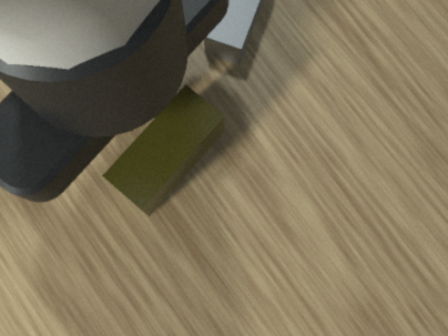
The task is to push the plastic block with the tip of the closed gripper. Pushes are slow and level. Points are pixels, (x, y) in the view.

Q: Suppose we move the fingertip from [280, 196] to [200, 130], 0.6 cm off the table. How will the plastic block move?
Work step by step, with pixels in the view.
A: In the view, it goes mostly left.
The center of mass is at [166, 152]. Projected to the push's height, it's at [168, 156].
The push's line passes above the center of mass.
Pushing left, above the center of mass, turns it counterclockwise.
Answer: It slides, and turns counterclockwise by about 30° (seen from above).
